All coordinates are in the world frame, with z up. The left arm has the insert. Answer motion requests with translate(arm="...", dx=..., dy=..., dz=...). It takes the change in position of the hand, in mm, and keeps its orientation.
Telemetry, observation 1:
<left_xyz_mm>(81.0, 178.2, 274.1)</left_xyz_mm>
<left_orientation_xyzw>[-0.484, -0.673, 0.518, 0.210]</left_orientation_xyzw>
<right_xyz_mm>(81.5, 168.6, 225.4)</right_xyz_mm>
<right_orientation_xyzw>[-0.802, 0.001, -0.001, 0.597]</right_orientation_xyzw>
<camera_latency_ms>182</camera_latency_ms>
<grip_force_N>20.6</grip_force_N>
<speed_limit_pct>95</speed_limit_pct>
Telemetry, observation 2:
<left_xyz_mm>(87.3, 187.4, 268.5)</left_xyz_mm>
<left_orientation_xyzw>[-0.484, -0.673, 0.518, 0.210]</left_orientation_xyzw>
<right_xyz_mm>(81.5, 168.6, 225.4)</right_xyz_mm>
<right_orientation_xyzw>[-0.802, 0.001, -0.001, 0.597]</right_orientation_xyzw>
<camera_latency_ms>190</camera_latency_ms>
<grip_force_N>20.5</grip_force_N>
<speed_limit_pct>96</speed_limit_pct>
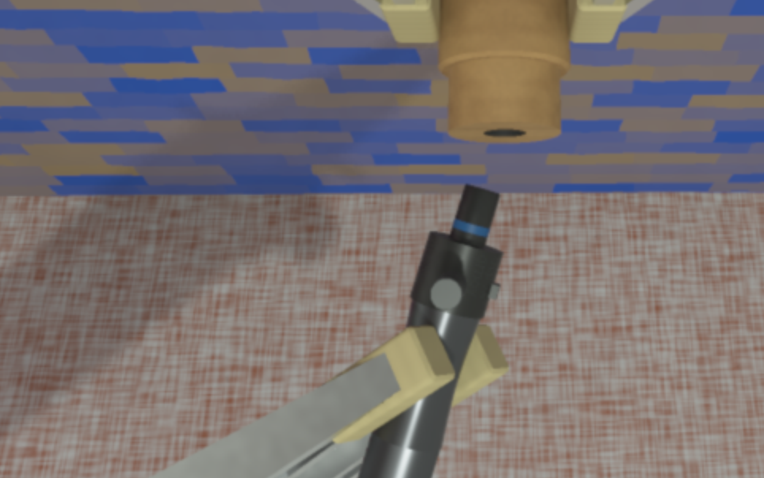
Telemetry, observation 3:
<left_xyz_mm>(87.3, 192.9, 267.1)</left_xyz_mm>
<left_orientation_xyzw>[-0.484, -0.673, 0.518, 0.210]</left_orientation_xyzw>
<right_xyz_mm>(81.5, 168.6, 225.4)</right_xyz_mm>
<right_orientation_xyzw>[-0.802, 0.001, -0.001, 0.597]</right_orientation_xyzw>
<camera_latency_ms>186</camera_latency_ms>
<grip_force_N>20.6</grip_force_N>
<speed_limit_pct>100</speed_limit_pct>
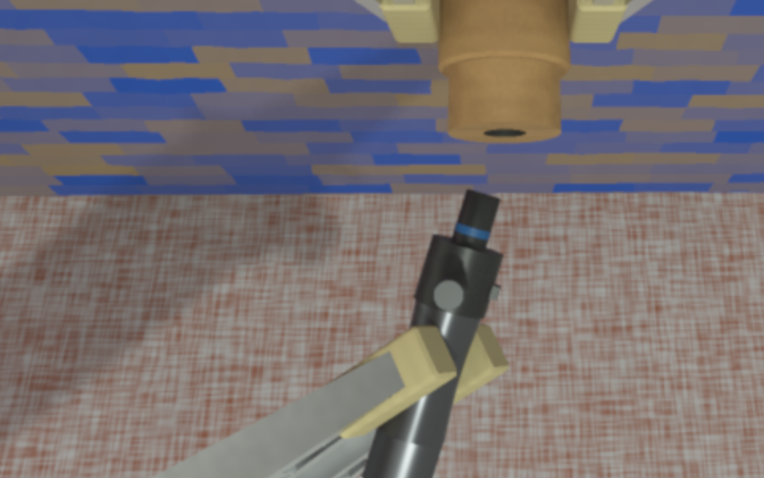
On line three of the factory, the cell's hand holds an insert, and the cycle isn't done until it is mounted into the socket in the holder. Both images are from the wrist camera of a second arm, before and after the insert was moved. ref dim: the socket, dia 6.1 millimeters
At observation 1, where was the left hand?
(81.0, 178.2, 274.1)

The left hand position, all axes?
(87.3, 192.9, 267.1)

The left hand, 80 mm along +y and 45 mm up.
translate(arm="left", dx=0.0, dy=80.0, dz=45.0)
